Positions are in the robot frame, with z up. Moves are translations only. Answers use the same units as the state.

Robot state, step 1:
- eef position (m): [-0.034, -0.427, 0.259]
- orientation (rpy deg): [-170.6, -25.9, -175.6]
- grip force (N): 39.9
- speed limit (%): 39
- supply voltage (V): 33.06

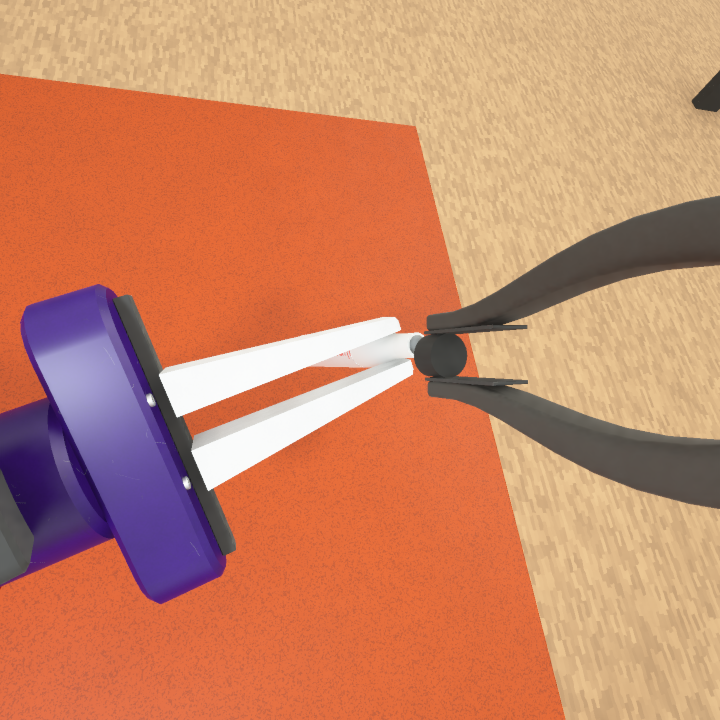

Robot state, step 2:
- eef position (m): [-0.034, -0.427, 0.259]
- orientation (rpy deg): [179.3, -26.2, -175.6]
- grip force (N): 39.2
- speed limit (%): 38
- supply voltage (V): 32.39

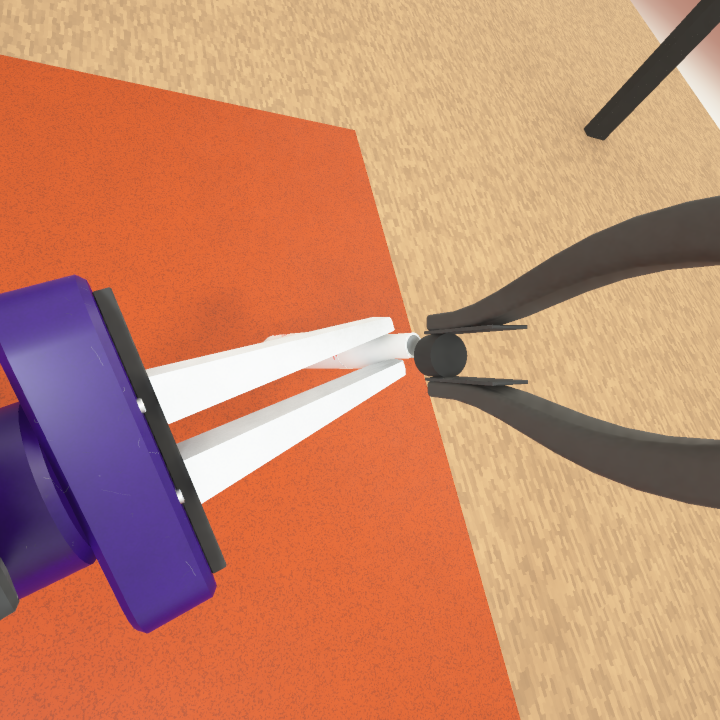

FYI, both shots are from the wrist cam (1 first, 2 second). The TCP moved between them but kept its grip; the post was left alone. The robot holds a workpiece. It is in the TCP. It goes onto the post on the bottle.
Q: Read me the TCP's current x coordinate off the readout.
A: -0.034 m
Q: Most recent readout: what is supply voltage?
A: 32.39 V
